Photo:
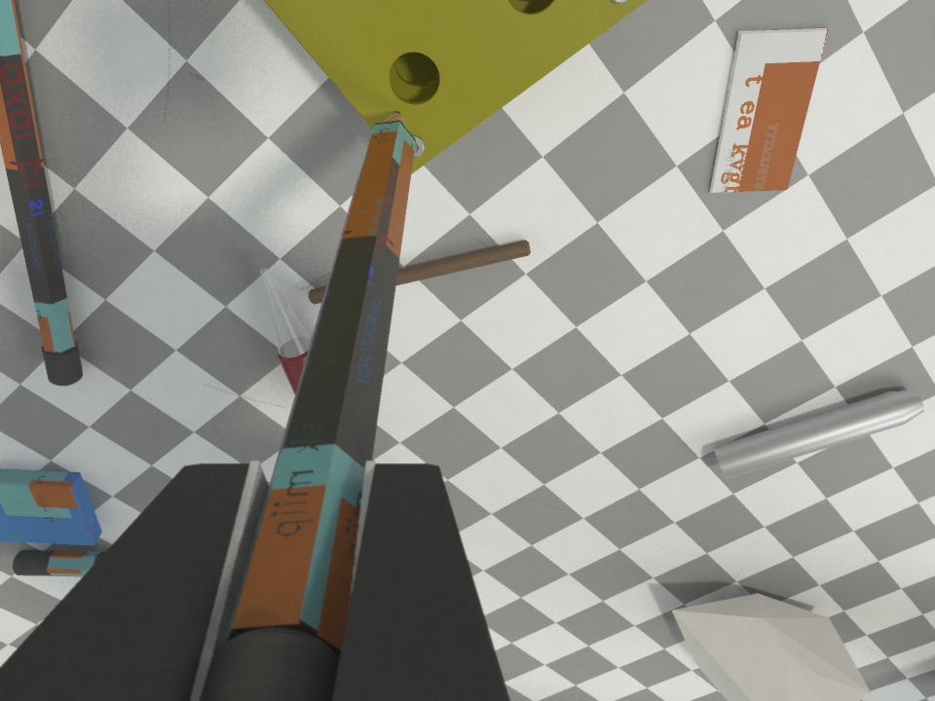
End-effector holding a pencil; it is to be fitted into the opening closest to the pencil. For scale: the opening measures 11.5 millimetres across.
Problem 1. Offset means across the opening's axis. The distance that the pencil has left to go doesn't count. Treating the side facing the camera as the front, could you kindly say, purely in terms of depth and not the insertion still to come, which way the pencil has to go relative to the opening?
Toward the front
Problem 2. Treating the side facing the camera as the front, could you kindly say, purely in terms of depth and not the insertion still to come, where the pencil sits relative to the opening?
Behind it
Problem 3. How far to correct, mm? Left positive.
-2.1 mm
